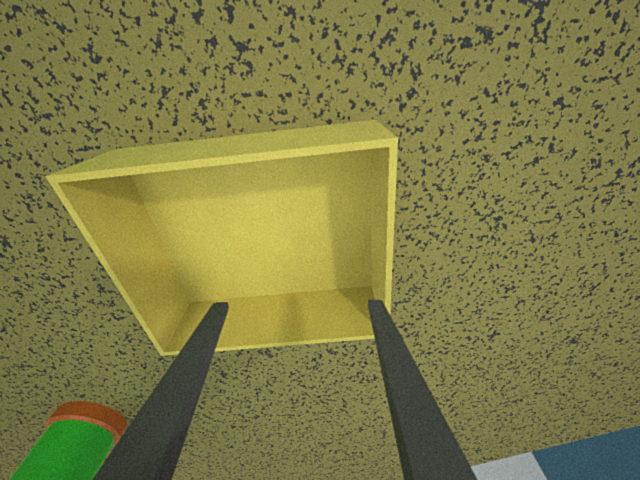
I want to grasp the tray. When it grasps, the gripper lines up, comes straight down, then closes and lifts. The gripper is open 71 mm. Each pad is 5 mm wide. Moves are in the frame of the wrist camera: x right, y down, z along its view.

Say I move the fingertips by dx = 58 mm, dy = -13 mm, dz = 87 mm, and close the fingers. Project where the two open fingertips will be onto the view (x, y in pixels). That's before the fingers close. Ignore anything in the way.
(333, 263) and (419, 262)

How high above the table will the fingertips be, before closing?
18 mm

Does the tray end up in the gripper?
Yes.
